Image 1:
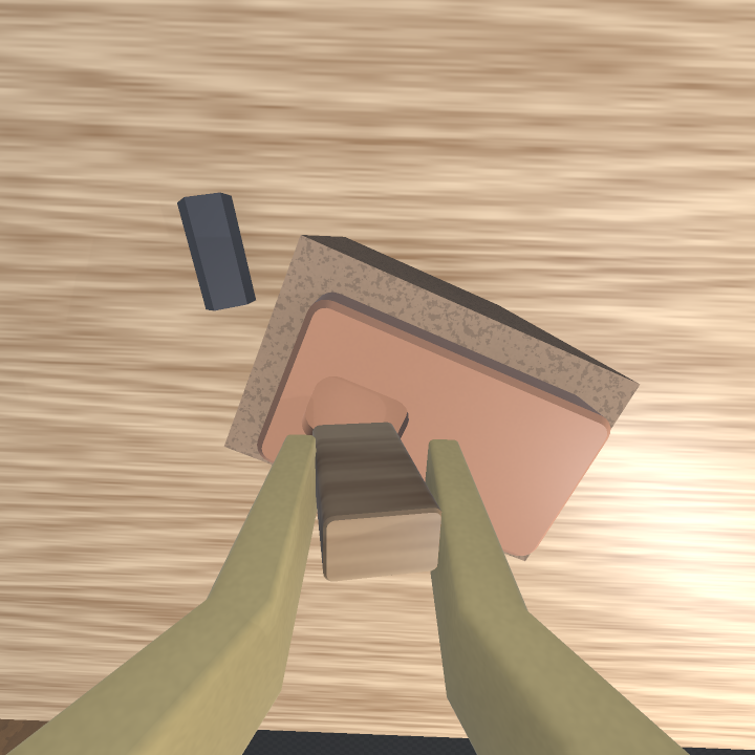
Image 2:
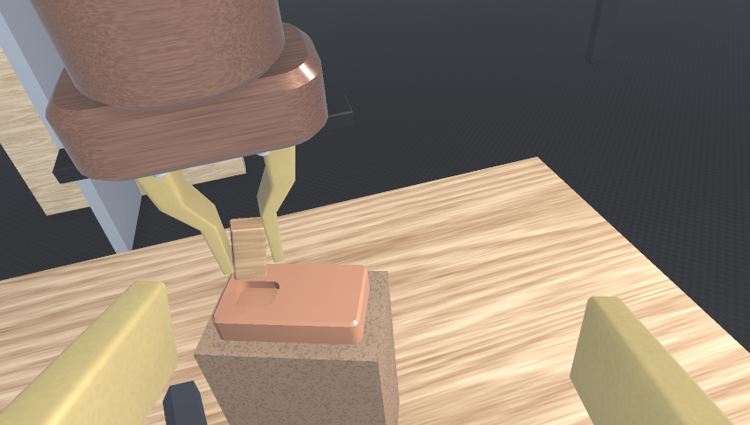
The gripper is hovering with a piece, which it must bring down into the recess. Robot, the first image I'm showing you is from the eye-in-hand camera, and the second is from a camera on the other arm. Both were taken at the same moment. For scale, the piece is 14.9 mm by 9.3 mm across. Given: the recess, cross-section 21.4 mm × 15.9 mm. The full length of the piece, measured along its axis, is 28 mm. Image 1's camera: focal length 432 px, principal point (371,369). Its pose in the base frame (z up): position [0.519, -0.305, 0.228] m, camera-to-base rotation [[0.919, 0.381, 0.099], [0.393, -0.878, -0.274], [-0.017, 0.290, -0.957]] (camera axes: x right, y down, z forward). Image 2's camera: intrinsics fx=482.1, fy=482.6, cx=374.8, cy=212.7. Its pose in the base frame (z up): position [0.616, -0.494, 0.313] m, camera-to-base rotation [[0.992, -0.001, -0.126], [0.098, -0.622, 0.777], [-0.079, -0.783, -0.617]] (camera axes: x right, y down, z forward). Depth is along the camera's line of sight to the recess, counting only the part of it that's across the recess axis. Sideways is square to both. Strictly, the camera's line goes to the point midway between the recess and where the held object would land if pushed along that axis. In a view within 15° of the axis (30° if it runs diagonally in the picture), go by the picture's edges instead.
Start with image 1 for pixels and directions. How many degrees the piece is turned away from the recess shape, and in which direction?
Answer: 21° counterclockwise
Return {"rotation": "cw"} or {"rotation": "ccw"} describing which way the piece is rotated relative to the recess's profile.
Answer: {"rotation": "ccw"}
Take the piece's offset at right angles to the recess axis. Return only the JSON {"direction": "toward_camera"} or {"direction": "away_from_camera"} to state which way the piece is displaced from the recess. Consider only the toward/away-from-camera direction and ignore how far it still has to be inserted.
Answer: {"direction": "toward_camera"}
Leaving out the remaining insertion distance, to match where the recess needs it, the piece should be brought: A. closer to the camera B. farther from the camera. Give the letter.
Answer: B
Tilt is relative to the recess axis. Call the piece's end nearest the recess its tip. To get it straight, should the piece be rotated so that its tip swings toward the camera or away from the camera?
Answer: Toward the camera
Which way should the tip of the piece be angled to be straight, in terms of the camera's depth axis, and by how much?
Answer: Toward the camera, 3°
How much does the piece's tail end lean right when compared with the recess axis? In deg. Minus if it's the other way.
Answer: 11
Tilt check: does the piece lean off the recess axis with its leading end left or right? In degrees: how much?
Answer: 11 degrees left
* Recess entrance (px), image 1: (355,420)
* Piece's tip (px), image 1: (353,446)
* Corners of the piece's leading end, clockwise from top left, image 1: (312,424), (393,421), (391,466), (312,471)
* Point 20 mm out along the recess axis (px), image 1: (348,468)
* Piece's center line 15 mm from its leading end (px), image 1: (366,489)
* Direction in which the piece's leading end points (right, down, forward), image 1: [-0.17, -0.27, 0.95]
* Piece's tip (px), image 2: (250,272)
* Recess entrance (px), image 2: (256,293)
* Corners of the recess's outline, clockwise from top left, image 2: (240,280), (281,281), (273,306), (229,305)
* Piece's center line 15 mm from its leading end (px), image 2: (248,247)
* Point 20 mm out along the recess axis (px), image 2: (246,263)
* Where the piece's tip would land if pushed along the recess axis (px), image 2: (256,291)
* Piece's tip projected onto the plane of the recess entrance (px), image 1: (356,417)
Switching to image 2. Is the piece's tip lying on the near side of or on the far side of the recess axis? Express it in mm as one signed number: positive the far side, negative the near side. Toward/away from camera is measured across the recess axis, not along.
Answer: 1
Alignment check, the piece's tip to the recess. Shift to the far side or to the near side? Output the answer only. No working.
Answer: Near side
